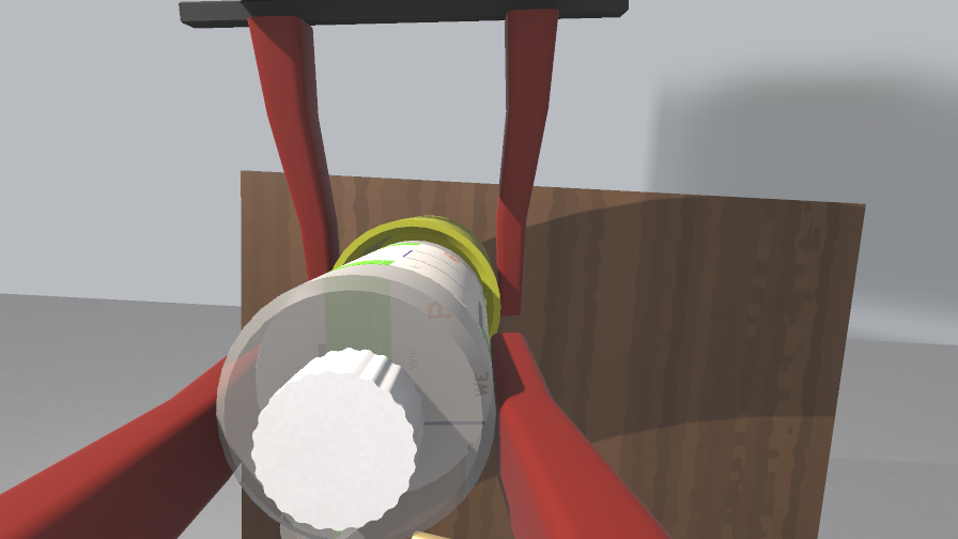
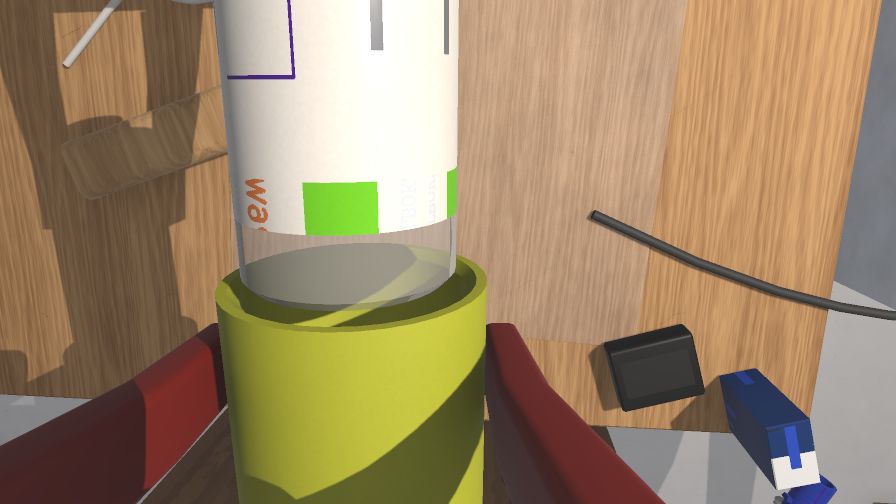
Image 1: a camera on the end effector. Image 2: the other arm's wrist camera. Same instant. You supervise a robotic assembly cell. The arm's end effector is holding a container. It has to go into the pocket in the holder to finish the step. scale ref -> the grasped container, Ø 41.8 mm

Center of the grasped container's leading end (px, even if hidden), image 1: (415, 310)
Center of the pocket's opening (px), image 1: (412, 307)
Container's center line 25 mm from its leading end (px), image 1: (405, 327)
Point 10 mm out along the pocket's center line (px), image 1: (409, 313)
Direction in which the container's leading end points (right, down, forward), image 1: [0.00, -0.09, 1.00]
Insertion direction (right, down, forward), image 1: [0.00, -0.09, 1.00]
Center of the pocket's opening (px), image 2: (355, 277)
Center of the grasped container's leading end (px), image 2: (351, 275)
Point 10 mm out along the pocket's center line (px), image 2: (353, 228)
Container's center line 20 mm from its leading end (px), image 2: (347, 175)
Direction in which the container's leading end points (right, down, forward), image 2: [0.00, 0.96, 0.27]
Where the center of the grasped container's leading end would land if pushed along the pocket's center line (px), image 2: (351, 276)
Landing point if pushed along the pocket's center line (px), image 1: (415, 310)

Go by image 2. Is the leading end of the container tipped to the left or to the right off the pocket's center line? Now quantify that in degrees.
0.3° left

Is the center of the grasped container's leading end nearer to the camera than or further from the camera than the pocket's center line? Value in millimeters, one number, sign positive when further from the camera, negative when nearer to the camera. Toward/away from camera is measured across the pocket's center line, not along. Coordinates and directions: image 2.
0.9

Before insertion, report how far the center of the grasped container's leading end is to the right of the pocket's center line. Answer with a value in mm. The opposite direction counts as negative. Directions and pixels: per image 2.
-0.8

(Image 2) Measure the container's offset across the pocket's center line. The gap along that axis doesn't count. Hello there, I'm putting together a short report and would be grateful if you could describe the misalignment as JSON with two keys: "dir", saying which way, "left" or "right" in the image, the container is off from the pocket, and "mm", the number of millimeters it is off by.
{"dir": "left", "mm": 0.8}

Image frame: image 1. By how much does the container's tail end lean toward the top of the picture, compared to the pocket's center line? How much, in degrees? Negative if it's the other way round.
0.1

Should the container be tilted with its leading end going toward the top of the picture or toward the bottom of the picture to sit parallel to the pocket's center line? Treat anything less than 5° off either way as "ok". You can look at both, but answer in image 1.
ok

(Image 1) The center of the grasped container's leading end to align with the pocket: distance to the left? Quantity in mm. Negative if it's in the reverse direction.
0.9

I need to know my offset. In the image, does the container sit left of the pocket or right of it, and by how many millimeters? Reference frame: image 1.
Right of it, 0.9 mm
